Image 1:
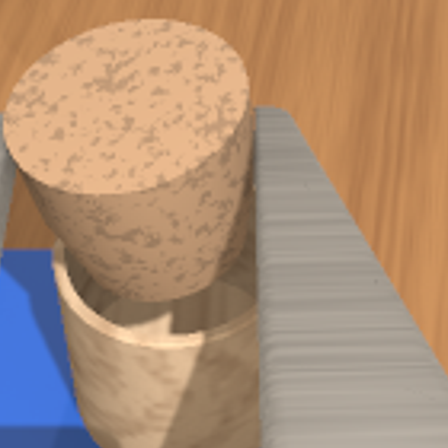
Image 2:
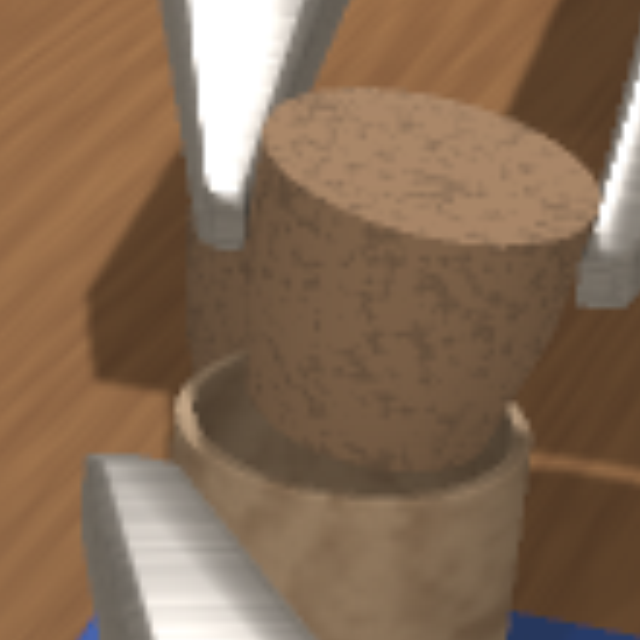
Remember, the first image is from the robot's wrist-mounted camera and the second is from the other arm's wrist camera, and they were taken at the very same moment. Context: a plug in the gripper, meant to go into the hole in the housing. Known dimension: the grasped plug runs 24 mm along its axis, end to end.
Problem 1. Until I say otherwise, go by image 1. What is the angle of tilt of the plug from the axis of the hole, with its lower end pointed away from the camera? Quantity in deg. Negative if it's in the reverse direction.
-0.9
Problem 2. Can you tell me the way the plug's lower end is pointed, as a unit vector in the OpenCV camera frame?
[0.13, 0.73, 0.67]
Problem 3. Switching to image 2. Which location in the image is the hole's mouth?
(353, 417)
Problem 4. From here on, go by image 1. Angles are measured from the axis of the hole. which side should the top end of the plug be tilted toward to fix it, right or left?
right
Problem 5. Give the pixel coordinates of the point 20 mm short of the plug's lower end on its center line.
(132, 125)
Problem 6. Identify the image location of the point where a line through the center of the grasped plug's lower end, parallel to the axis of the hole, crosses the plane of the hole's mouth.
(165, 242)
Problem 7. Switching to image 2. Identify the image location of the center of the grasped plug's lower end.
(367, 407)
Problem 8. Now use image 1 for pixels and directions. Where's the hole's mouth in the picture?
(174, 245)
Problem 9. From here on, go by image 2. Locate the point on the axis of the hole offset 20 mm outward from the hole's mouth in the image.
(374, 210)
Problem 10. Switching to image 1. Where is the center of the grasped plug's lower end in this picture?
(164, 234)
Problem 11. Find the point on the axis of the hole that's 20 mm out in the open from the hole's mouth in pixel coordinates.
(165, 137)
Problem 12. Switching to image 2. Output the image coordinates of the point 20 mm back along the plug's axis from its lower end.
(420, 206)
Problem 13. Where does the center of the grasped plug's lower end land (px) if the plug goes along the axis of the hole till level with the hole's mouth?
(365, 423)
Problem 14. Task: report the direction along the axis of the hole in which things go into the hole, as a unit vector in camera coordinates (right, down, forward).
[-0.01, 0.89, 0.45]
